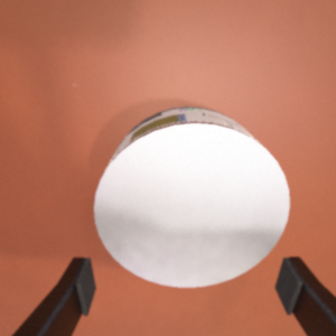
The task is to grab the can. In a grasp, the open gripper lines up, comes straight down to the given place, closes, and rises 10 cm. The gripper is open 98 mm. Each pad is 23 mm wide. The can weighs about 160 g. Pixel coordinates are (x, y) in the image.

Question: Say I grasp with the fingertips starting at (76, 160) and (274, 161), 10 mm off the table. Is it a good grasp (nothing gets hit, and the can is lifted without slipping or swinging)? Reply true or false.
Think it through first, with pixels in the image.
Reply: Way in: clear.
The fingers overlap it by 25 mm from their tips.
Width at the pads: 82 mm
Once gripped, the pads press on it about 10° from head-on.
Weight: about 160 g
Center of mass: (188, 200), 18 mm horizontally from the middle of where it's gripped
The pads can hold that.
Answer: true
